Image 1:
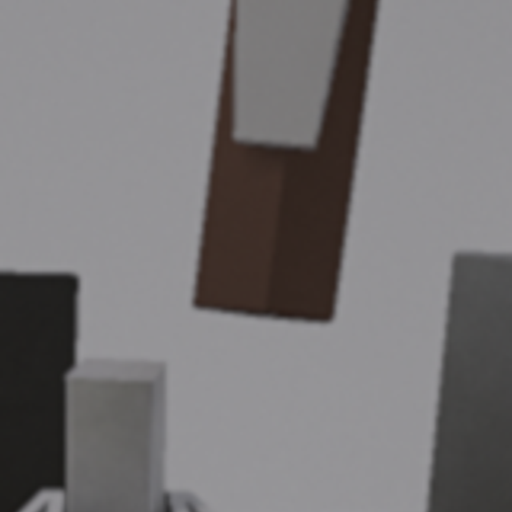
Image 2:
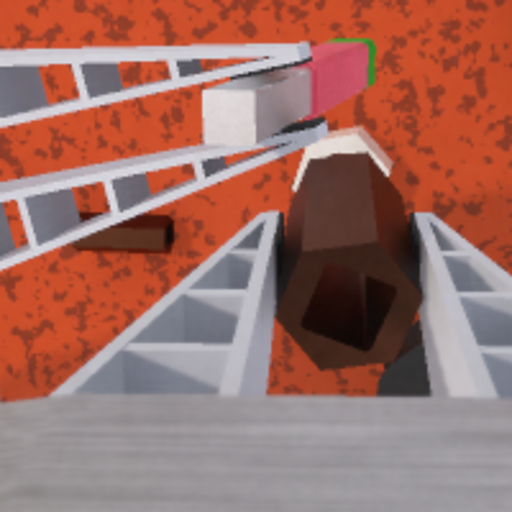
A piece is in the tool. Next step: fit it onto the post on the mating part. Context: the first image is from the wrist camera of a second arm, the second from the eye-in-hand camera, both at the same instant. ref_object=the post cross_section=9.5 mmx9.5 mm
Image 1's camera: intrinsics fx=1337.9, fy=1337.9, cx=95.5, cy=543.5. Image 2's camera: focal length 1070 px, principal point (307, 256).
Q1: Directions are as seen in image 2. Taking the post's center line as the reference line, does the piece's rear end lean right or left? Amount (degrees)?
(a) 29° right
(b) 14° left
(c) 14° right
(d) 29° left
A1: c
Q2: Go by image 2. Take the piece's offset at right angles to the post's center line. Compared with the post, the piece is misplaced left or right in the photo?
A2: Right
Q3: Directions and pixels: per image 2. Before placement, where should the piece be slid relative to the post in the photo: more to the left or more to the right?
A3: It should be slid more to the left.
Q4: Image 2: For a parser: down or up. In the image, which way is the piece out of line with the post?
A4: down
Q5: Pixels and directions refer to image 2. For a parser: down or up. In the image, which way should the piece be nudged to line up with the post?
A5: up
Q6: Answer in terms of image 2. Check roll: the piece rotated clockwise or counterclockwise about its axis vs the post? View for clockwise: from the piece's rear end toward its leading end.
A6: Clockwise
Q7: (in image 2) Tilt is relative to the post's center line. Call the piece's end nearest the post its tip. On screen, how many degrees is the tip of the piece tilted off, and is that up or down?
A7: 4°, up
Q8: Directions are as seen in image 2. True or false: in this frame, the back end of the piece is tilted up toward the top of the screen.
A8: False
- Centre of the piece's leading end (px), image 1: (261, 315)
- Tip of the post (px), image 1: (117, 369)
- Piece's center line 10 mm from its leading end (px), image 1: (272, 231)
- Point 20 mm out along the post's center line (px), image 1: (118, 180)
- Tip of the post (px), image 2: (228, 118)
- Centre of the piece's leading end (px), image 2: (344, 202)
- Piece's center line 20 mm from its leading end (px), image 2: (346, 242)
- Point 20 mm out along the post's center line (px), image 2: (186, 136)
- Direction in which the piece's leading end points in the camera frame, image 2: [0.02, -0.34, 0.94]
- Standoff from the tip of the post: 2.4 mm
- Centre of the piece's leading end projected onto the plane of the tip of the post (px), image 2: (348, 199)
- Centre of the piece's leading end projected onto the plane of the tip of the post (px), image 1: (260, 335)
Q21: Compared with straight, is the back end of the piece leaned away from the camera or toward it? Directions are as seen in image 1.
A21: Away from the camera
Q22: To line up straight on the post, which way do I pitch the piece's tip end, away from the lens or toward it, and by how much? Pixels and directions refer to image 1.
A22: Away from the lens, 13°
